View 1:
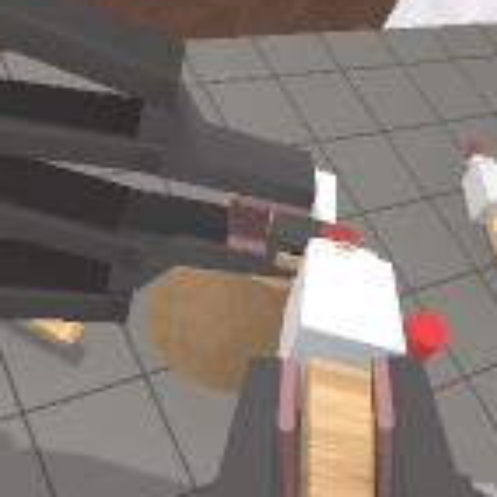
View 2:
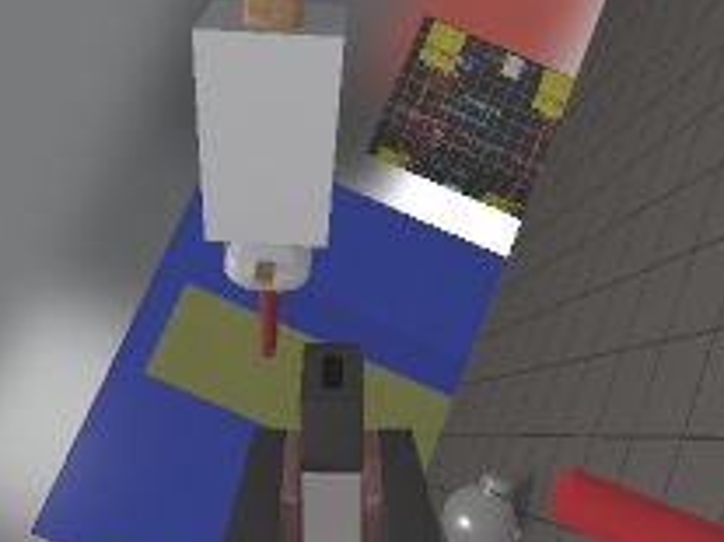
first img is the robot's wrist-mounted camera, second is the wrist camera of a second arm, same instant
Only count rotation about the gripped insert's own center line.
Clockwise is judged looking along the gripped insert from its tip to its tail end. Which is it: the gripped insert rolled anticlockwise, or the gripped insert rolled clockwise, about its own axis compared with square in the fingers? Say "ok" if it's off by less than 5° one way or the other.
Anticlockwise
